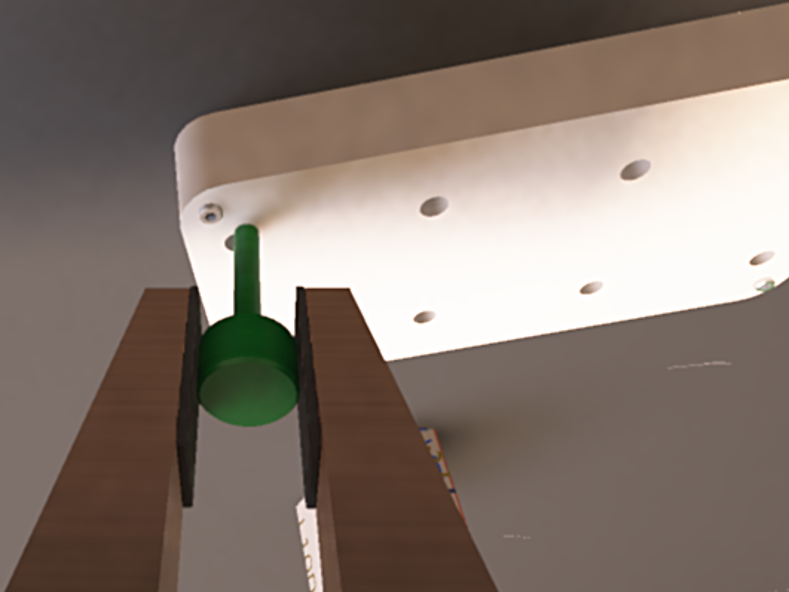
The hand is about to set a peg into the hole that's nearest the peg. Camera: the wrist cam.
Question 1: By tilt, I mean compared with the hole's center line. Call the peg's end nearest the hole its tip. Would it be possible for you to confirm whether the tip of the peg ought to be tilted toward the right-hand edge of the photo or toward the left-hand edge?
It ought to be tilted toward the left-hand edge.
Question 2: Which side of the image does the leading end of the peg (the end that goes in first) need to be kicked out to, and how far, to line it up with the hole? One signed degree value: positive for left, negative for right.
5.7°
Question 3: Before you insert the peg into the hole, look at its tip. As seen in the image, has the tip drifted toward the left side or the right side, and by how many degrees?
The right side, 5.7 degrees
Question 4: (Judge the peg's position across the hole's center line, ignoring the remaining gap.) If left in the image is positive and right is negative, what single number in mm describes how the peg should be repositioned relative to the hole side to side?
+2 mm
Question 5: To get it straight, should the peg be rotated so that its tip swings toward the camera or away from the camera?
Toward the camera
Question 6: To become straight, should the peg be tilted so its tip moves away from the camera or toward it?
It should be tilted so its tip moves toward the camera.
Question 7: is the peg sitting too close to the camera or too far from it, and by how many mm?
too close to the camera, 3 mm
